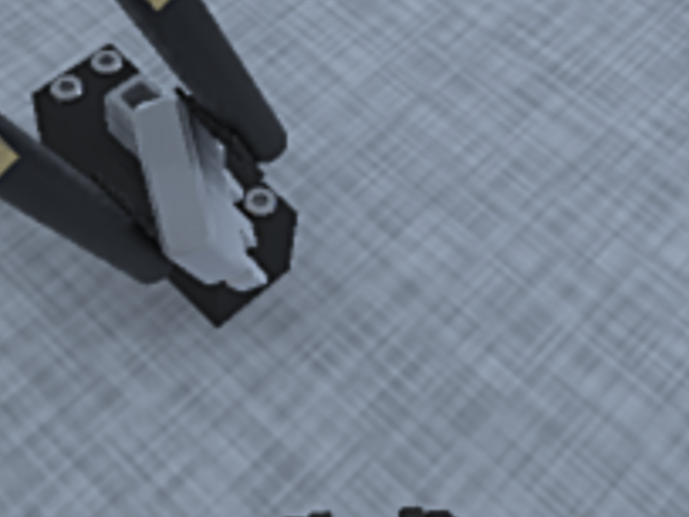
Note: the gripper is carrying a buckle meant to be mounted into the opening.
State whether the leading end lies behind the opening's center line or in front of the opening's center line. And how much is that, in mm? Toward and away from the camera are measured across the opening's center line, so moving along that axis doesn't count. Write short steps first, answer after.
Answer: Leading end at [240, 239], opening at [164, 119]
Gap along the axis ≈ 5.7 mm
Pushed straight in, it lands at [239, 256]
Its miss has a component of 135.0 px toward the viewer
Scale that way ≈ 4.55 px/mm
Offset = 135.0 / 4.55 = 29.7 mm
So: 29.7 mm in front
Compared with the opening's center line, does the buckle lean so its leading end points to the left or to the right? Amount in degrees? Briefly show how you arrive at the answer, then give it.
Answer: Leading end at [240, 239]
30 mm back along its center line: [192, 193]
If it were straight, that would be at [248, 137]
The difference has a component of 54.7 px to the left
At about 6.7 px/mm, that's 54.7 / 6.7 = 8.2 mm
Its upper end leans asin(8.2 / 30) = 16° that way, so its leading end points to the right
So: 16 degrees right
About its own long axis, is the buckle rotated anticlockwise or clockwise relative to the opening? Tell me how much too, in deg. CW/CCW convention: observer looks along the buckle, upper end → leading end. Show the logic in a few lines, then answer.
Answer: Across its leading end, its midline runs from [227, 243] to [254, 235]
Matched to the opening, that would run from [230, 249] to [250, 229]
So it's rolled about 31° clockwise
So: 31 degrees clockwise
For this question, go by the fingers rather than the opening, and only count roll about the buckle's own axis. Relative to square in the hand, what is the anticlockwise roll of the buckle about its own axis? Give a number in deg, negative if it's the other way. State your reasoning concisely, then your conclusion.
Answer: Across its leading end, its midline runs from [227, 243] to [254, 235]
Square in the fingers, that would run from [230, 249] to [250, 229]
So it's rolled about 31° clockwise
So: -31
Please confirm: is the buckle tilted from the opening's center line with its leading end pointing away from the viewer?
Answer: yes
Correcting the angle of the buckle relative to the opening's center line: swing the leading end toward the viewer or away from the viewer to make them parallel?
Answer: toward
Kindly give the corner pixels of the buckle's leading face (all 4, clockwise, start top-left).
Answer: [215, 196], [242, 188], [267, 283], [239, 291]
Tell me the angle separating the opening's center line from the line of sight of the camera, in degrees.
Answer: 37
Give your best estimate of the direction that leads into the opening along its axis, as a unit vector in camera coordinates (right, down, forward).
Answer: [-0.07, 0.54, 0.84]
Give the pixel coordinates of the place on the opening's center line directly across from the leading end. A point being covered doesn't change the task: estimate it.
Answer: [163, 101]
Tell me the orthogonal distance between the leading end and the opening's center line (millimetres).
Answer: 32.8
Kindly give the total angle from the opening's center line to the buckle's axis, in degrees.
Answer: 23
